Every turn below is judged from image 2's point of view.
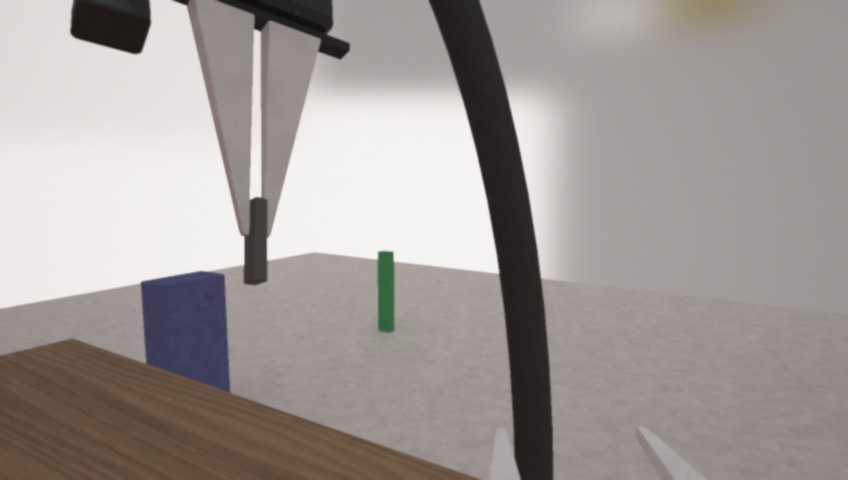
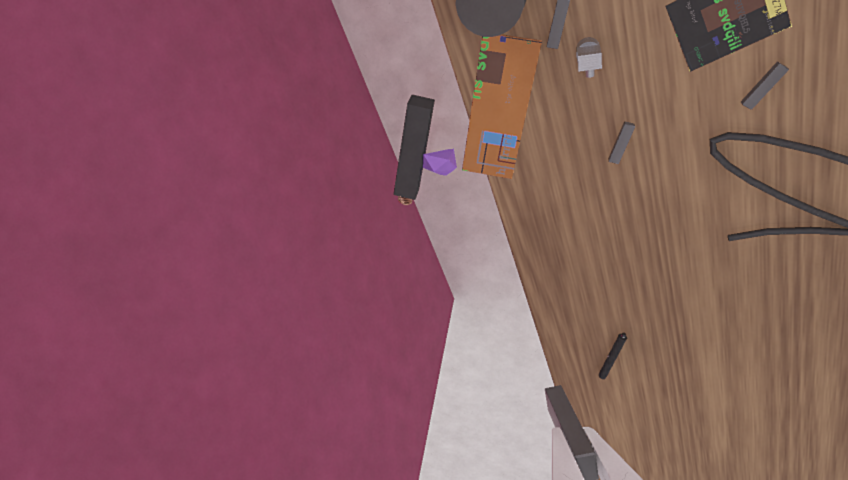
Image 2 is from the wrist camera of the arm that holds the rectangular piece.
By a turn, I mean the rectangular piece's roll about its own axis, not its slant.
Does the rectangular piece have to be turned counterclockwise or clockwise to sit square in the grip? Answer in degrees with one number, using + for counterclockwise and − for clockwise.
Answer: -12
